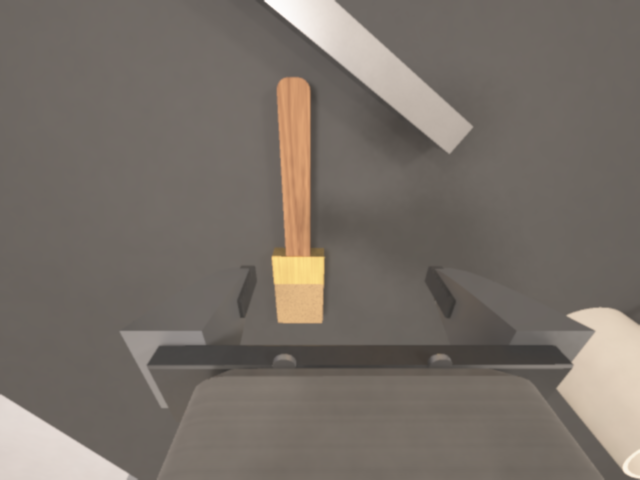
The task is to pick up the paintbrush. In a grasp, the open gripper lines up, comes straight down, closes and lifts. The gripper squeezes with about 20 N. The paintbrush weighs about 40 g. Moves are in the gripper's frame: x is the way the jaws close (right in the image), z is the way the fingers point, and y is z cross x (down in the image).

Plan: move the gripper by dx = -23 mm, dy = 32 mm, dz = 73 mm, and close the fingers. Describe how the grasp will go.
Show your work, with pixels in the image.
Open fingertips: (250, 247) and (347, 247)
Their height above the table: 17 mm
Way in: clear.
Between the pads: nothing. They close 5 mm short of it.
Answer: The fingers miss it, and close on air.
